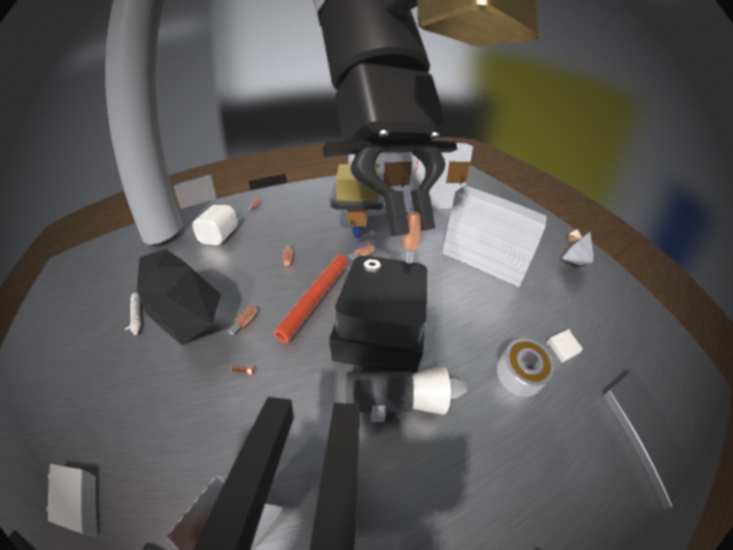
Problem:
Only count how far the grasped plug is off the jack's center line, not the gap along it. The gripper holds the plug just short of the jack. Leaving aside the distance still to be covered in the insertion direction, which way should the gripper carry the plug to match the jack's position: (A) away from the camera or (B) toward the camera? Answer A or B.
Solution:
A
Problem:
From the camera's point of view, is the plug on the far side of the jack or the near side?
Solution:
The near side
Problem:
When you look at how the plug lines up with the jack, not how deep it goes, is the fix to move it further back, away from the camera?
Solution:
Yes
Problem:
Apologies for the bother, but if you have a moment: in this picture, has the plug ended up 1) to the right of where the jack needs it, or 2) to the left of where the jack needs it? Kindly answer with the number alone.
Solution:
1
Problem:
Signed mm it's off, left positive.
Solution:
-25 mm
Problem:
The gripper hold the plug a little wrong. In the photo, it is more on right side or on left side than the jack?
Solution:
Right side
